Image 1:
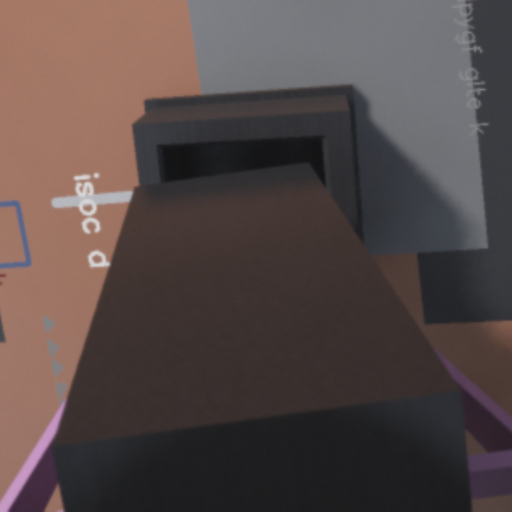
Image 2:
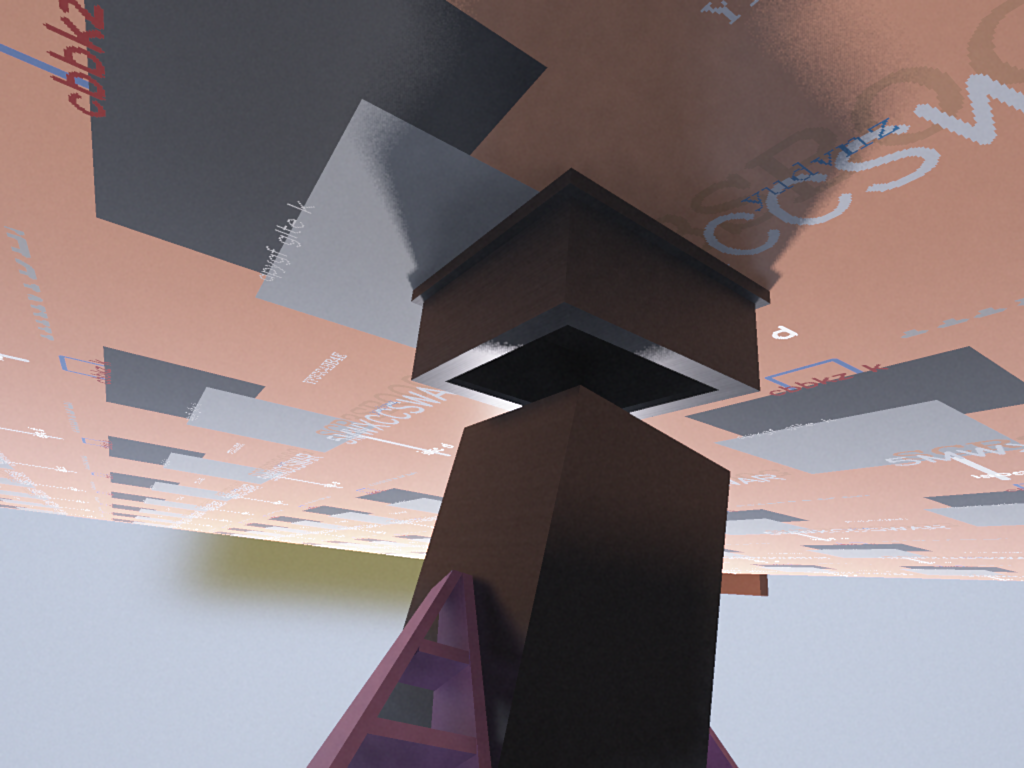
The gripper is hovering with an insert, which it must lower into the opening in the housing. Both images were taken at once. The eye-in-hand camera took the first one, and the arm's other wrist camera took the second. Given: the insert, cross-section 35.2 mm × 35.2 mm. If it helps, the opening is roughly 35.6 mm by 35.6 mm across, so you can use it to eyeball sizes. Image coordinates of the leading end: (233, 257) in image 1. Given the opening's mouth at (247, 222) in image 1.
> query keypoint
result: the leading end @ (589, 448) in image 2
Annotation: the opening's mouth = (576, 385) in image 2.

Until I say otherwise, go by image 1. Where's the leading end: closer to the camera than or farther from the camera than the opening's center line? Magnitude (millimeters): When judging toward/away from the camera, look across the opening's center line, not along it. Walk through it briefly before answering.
Image 1: leading end at (233, 257), opening at (247, 222)
Image 2: leading end at (589, 448), opening at (576, 385)
Let g be the gap along the axis, d the offset away from image 1's camera, and s the offset to the right in image 1
s ≈ -0.9 mm
In image 1 it looks 7.5 mm out along the axis: 0.39 g + 0.92 d + 0.01 s = 7.5
In image 2 it looks 11.4 mm out along the axis: 0.94 g - 0.17 d - 0.3 s = 11.4
Solving: g = 12.4 mm, d = 2.9 mm
Answer: farther, 2.9 mm
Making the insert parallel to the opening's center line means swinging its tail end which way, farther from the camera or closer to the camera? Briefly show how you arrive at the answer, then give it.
Leading end at (233, 257)
50 mm back along its center line: (257, 427)
If it were straight, that would be at (183, 431)
The difference has a component of 23.4 px closer to the camera
At about 7.01 px/mm, that's 23.4 / 7.01 = 3.3 mm
Its tail end leans asin(3.3 / 50) = 4° that way, so its leading end points farther from the camera
Answer: farther
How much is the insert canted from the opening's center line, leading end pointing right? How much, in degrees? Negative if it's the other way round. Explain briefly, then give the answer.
Leading end at (233, 257)
50 mm back along its center line: (257, 427)
If it were straight, that would be at (183, 431)
The difference has a component of 70.2 px right
At about 8.15 px/mm, that's 70.2 / 8.15 = 8.6 mm
Its tail end leans asin(8.6 / 50) = 10° that way, so its leading end points left
Answer: -10
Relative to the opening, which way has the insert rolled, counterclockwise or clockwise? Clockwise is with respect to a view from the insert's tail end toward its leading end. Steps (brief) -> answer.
Across its leading end, its midline runs from (147, 268) to (318, 245)
Matched to the opening, that would run from (147, 265) to (318, 248)
So it's rolled about 2° counterclockwise
Answer: counterclockwise
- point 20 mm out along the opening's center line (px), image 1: (236, 262)
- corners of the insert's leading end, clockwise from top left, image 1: (134, 186), (308, 162), (328, 325), (160, 348)
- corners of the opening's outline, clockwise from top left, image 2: (451, 381), (568, 328), (711, 389), (581, 423)
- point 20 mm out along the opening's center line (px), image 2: (570, 488)
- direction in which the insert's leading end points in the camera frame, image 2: [0.24, -0.87, 0.43]
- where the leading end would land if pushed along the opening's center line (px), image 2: (592, 385)
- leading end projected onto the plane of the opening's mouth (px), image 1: (240, 232)
